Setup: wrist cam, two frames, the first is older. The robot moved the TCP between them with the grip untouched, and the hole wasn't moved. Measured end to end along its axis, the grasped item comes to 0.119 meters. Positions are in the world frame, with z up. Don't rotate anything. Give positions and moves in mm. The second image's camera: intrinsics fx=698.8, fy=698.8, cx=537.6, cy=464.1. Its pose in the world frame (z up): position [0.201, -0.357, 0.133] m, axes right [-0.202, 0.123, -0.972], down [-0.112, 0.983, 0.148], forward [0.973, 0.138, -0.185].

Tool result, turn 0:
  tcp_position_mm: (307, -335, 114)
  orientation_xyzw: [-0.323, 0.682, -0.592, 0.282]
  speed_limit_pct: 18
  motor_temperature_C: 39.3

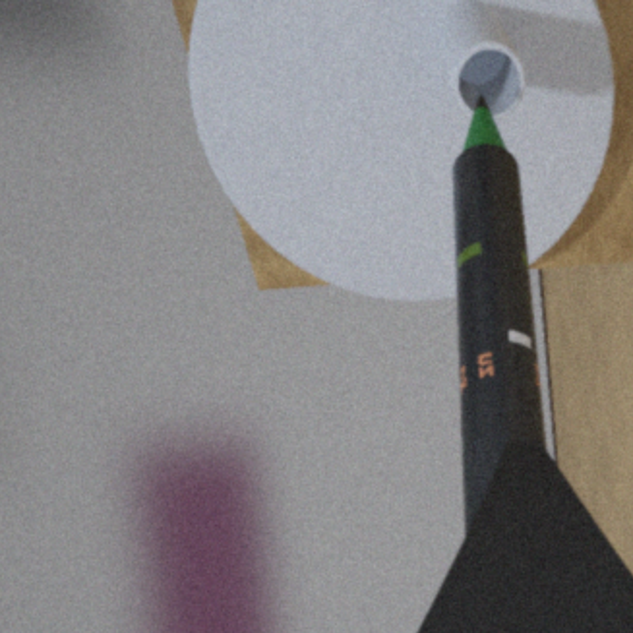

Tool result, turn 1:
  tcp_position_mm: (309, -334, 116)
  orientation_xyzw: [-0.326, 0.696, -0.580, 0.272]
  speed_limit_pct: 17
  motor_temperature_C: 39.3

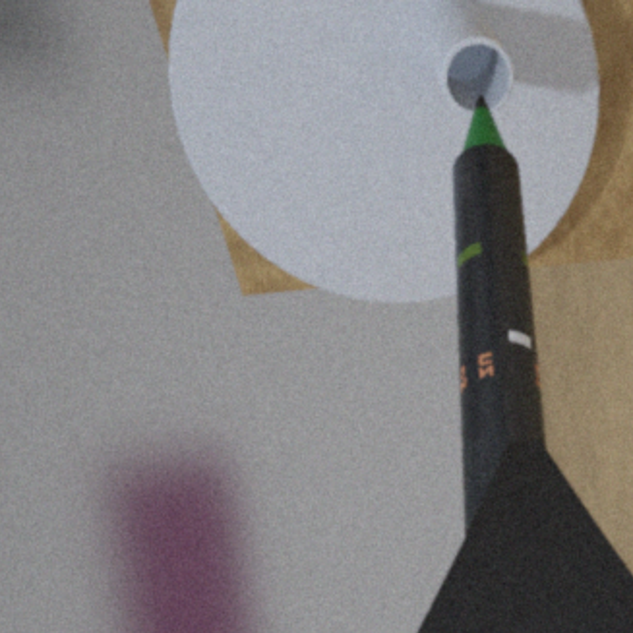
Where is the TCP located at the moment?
(309, -334, 116)

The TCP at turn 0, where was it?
(307, -335, 114)

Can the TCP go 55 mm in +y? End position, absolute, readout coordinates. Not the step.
(309, -279, 116)
